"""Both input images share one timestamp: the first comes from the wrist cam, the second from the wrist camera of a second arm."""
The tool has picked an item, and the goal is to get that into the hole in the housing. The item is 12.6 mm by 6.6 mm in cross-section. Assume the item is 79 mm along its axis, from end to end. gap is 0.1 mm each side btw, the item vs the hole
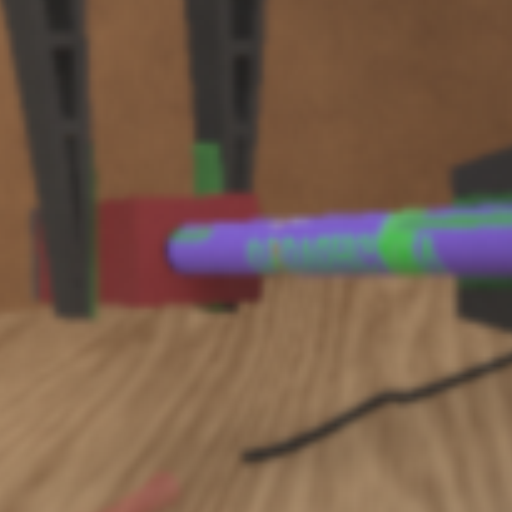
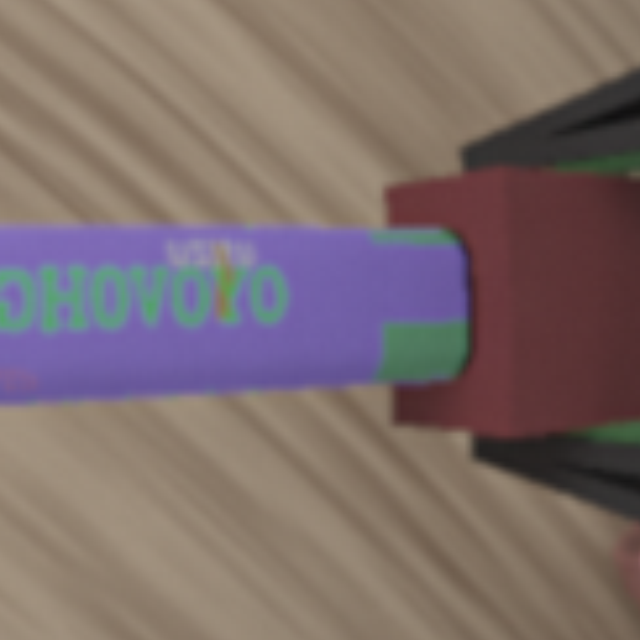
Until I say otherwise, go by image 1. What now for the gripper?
It's lined up and straight, so guide it straight in.

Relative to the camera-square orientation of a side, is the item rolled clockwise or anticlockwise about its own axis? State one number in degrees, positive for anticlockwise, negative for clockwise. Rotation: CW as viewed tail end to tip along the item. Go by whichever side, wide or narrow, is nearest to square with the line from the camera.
0.0

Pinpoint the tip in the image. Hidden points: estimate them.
(202, 249)

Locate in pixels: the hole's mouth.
(201, 249)

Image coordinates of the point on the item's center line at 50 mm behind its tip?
(431, 243)

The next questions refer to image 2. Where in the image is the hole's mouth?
(447, 303)

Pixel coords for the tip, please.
(445, 304)

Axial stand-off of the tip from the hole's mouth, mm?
0.2 mm

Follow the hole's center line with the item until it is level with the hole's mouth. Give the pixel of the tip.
(447, 304)

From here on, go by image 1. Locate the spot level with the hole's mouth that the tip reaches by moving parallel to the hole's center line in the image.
(202, 249)
